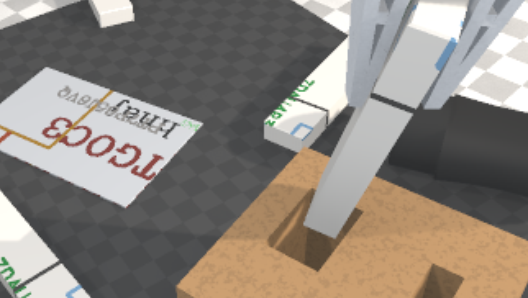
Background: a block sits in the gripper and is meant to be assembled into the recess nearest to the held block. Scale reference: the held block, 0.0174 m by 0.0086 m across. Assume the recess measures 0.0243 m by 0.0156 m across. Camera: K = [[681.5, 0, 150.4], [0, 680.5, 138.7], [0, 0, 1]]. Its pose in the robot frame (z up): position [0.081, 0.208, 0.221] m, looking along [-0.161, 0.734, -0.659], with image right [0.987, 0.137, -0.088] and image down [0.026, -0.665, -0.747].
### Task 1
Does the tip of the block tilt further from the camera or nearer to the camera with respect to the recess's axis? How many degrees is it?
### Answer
further, 11°
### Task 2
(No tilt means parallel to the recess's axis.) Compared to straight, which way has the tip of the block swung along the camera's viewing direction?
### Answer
Away from the camera
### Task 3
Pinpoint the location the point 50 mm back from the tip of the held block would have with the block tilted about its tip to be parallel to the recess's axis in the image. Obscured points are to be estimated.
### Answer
(347, 48)
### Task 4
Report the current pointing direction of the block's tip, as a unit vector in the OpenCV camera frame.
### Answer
[-0.06, 0.57, 0.82]
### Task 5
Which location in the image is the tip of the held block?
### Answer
(327, 206)
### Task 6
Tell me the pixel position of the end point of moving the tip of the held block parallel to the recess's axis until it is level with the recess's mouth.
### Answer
(327, 211)
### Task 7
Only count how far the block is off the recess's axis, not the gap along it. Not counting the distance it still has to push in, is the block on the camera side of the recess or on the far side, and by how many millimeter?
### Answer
On the far side, 6.0 mm.
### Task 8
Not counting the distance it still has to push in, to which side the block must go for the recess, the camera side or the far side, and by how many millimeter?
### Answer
To the camera side, 6.0 mm.
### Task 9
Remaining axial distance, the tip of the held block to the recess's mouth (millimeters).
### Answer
2.2 mm
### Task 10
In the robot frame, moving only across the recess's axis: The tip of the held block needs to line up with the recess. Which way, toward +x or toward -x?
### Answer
-x
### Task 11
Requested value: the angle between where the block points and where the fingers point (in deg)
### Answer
8°
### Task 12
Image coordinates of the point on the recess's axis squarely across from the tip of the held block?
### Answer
(315, 221)
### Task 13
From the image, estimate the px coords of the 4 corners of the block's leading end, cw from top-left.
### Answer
(322, 177), (350, 188), (333, 237), (304, 225)
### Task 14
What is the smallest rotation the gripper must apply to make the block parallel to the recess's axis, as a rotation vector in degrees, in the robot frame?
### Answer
[-12, -10, 0]
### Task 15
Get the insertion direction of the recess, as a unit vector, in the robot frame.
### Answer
[0.00, 0.00, -1.00]
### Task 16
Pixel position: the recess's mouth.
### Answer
(314, 227)
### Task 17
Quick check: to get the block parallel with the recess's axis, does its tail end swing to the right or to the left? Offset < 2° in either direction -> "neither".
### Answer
left
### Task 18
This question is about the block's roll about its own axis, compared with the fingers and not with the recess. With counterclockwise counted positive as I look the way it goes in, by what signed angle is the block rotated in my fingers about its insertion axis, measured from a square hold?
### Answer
-24°
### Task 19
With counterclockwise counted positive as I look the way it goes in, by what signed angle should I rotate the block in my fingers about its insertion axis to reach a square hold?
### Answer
24°
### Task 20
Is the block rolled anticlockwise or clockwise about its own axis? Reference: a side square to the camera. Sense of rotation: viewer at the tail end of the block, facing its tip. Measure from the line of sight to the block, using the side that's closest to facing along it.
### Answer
anticlockwise
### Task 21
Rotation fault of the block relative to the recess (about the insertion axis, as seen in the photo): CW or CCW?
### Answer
CCW
